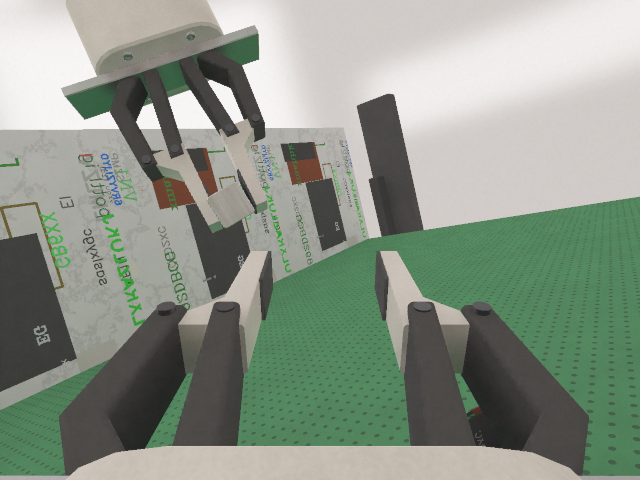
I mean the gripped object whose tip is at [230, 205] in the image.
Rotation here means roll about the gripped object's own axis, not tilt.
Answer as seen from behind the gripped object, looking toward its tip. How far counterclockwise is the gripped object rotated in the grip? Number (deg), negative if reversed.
-8
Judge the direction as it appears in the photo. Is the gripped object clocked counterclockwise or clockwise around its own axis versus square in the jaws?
counterclockwise
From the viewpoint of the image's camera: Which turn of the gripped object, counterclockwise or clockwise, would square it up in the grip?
clockwise
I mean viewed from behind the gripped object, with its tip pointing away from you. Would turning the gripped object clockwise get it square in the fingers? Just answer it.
no
